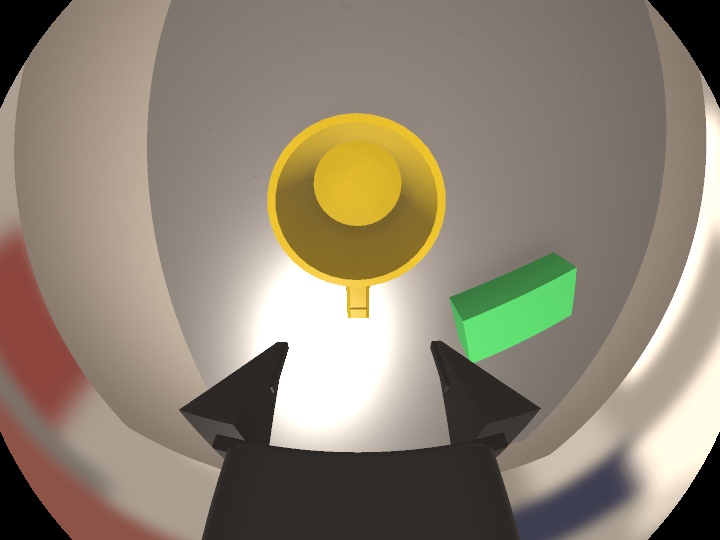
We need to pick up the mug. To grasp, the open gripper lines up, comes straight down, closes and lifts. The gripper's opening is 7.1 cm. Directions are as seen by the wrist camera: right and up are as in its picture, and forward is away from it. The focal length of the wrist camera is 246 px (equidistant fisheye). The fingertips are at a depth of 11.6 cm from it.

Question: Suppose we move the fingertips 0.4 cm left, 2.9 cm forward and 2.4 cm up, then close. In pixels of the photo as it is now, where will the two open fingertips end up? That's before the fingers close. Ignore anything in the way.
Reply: [293, 292] and [412, 292]

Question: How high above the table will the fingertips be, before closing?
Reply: 6.2 cm

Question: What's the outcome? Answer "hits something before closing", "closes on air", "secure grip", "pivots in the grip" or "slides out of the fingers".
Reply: secure grip

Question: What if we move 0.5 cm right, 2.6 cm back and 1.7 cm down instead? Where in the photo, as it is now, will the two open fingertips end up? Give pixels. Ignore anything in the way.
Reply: [285, 399] and [453, 396]

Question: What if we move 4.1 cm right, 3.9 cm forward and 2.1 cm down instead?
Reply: [367, 358] and [468, 352]
